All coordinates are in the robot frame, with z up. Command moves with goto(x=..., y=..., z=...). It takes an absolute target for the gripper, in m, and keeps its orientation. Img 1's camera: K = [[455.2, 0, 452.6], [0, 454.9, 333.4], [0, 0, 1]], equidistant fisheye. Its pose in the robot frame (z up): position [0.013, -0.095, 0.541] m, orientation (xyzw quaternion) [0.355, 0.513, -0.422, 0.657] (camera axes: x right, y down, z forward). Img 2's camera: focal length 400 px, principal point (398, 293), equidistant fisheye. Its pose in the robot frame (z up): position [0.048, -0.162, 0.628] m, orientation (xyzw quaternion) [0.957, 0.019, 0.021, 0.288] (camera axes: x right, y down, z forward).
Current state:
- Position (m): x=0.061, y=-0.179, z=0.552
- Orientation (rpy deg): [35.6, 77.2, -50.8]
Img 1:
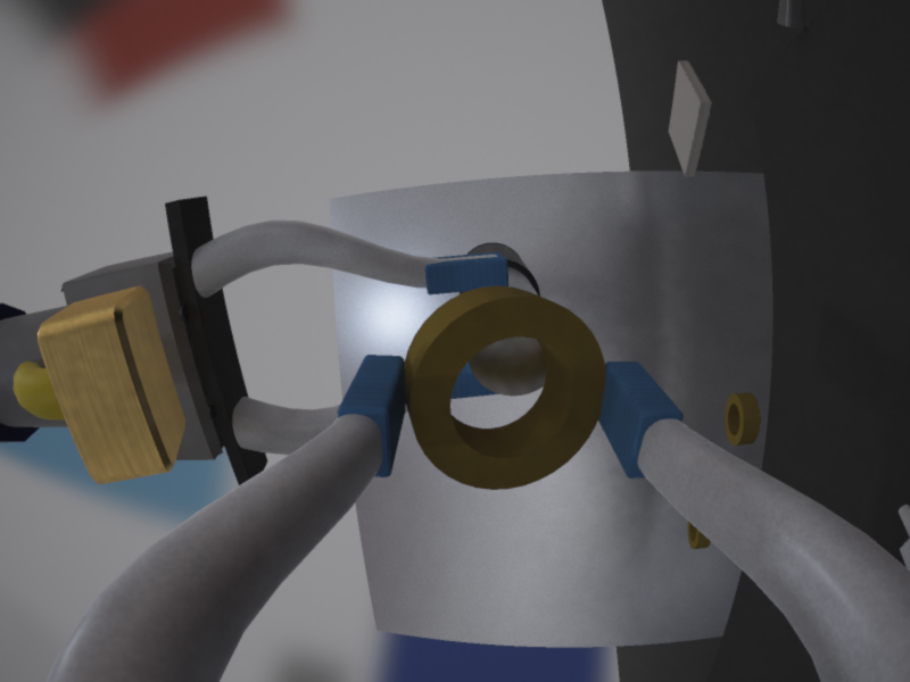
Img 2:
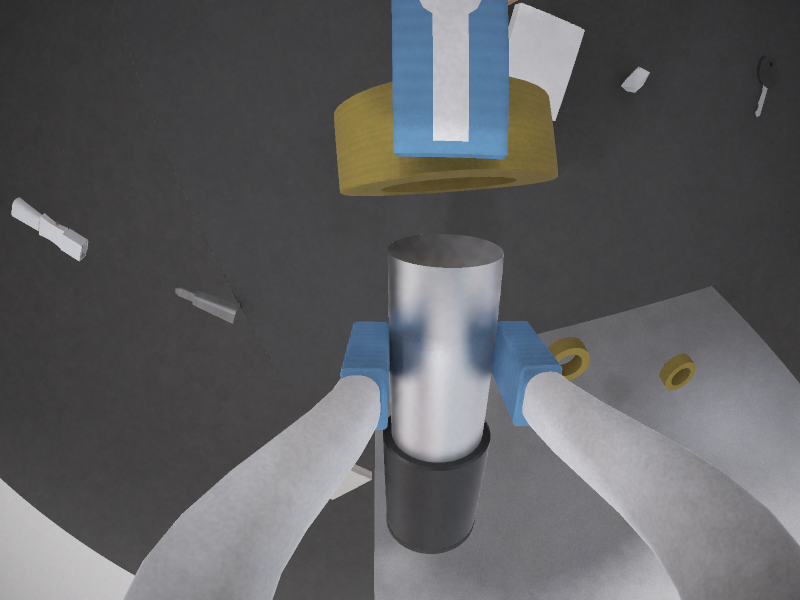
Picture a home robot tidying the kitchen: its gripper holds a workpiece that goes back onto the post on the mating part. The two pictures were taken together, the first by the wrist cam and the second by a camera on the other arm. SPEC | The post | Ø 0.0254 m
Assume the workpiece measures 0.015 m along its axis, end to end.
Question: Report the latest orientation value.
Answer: [35.6, 77.2, -50.8]

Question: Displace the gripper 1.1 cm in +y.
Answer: goto(x=0.061, y=-0.168, z=0.552)

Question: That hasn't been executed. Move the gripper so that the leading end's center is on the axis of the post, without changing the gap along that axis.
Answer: goto(x=0.062, y=-0.180, z=0.545)
